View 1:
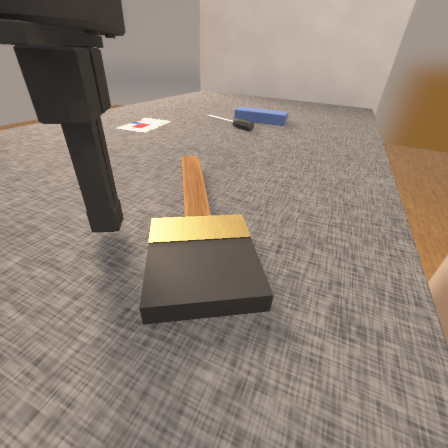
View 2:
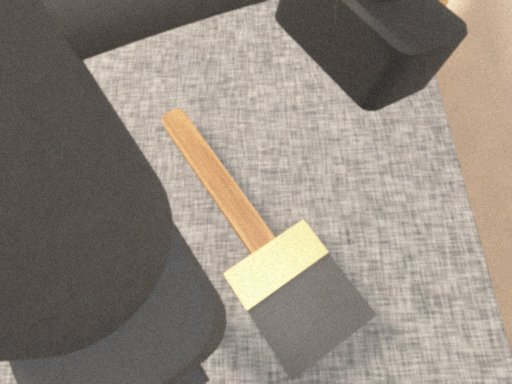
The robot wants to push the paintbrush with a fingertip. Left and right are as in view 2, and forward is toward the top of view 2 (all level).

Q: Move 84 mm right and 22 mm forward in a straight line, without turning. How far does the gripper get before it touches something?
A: About 22 mm
